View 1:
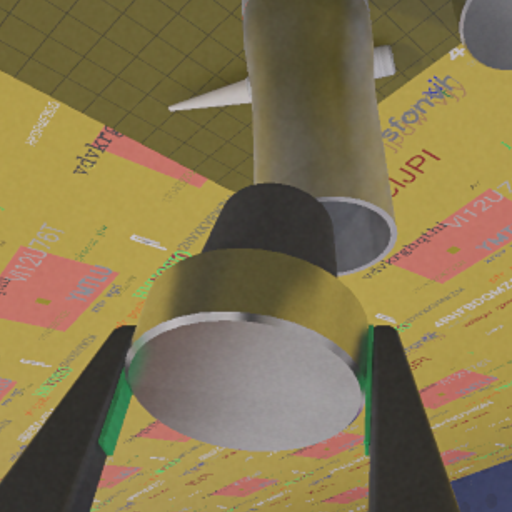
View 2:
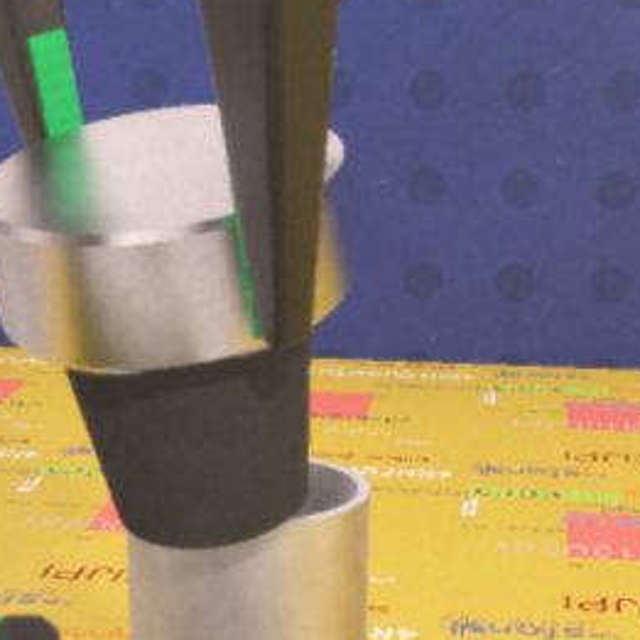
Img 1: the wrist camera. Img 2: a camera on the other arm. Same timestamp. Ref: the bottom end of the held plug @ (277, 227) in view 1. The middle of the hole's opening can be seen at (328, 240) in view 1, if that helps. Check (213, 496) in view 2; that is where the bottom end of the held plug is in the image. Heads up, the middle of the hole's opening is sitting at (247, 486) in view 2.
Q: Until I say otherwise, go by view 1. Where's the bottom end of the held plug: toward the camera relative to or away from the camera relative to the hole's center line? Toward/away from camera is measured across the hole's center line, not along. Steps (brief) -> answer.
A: View 1: leading end at (277, 227), hole at (328, 240)
View 2: leading end at (213, 496), hole at (247, 486)
Let g be the gap along the axis, d the offset away from view 1's camera, and s the offset to the right in view 1
s ≈ -11.8 mm
In view 1 it looks -3.9 mm out along the axis: 0.82 g + 0.57 d + 0.02 s = -3.9
In view 2 it looks -4.6 mm across the axis (right is positive): 0.88 d - 0.47 s = -4.6
Solving: g = 3.5 mm, d = -11.5 mm
Answer: toward
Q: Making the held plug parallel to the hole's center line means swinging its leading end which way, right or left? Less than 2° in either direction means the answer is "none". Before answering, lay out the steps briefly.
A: Leading end at (277, 227)
30 mm back along its center line: (259, 327)
If it were straight, that would be at (283, 344)
The difference has a component of 21.2 px left
At about 4.96 px/mm, that's 21.2 / 4.96 = 4.3 mm
Its back end leans asin(4.3 / 30) = 8° that way, so its leading end points right
Answer: left
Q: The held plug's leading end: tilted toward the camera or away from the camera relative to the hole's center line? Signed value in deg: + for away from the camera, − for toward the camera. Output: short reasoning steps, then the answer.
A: If it were straight, the held plug would be seen about 54° from end-on
It's seen about 42° from end-on
Its back end leans 54 - 42 = 12° toward the camera, so its leading end points away from the camera
Answer: 12
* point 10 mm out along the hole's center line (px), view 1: (331, 274)
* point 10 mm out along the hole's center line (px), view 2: (247, 419)
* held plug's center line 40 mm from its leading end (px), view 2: (165, 213)
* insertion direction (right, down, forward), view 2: [0.00, 0.94, 0.35]
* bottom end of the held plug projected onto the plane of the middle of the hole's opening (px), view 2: (213, 521)
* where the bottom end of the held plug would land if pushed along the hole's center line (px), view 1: (276, 215)
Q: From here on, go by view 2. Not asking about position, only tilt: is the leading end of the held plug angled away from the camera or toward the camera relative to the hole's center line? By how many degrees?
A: away, 13°
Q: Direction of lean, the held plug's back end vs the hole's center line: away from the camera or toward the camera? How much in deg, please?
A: toward, 13°
